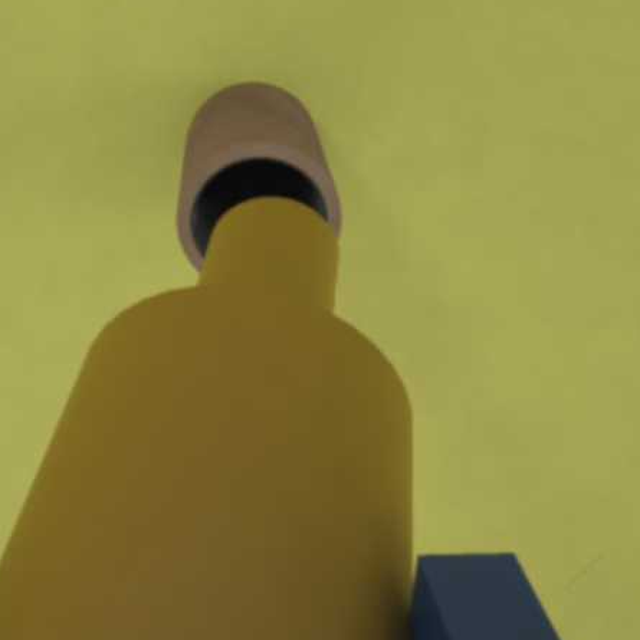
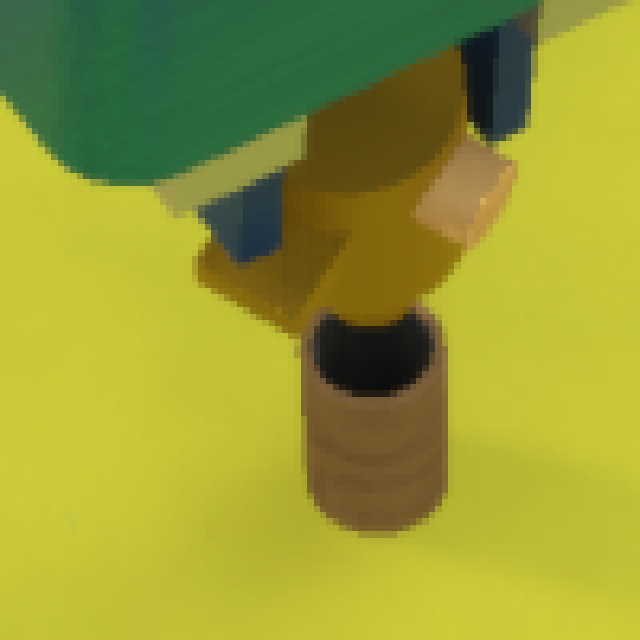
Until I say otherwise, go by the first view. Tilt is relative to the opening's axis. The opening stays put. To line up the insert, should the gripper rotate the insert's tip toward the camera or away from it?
Rotate the tip 10.8° away from the camera.
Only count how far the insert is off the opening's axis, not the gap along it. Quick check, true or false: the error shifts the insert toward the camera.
True
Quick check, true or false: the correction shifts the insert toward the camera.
False
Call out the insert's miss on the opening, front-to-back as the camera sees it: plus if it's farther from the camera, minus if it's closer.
-1.3 mm
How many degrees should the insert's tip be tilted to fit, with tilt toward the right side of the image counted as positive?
-10.8°
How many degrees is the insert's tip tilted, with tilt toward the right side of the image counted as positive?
10.8°
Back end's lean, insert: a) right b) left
b
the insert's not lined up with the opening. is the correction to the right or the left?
to the left
